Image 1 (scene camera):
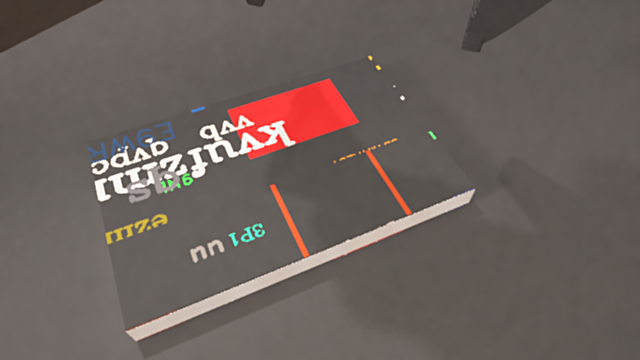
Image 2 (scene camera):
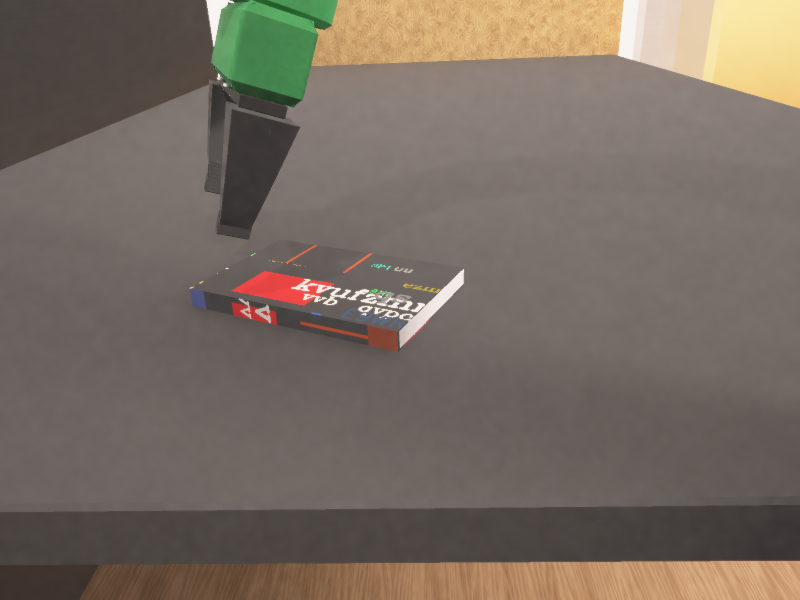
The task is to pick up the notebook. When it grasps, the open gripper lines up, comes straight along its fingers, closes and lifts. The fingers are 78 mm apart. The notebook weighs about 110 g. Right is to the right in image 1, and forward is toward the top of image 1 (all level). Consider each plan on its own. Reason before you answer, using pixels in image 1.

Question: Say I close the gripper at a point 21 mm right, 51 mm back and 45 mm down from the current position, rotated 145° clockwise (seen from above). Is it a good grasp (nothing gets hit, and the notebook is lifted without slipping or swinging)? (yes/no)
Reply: Open fingertips: (321, 208) and (502, 165)
Their height above the table: 8 mm
Way in: a finger hits the notebook at (300, 188).
Answer: no

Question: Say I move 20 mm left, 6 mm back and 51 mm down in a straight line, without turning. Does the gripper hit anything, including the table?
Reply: Path of the gripper's tip: (363, 10) to (311, 115)
Height above the table: 53 mm to 2 mm
After 43 mm, a finger hits the notebook at (415, 135).
Answer: Yes.
